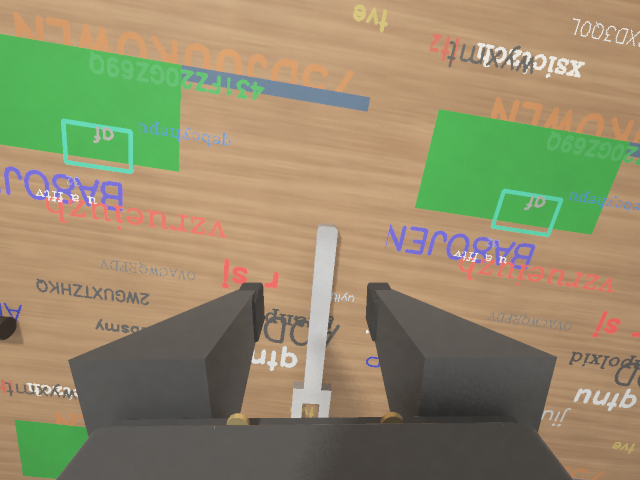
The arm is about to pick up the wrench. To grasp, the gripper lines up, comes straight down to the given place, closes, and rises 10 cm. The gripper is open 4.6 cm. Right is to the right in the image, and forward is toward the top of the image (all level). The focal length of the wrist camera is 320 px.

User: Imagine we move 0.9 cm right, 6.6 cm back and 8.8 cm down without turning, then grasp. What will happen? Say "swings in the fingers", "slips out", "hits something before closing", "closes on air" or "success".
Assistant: success

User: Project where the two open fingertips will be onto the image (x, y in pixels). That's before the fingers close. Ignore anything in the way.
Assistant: (297, 324) and (357, 323)
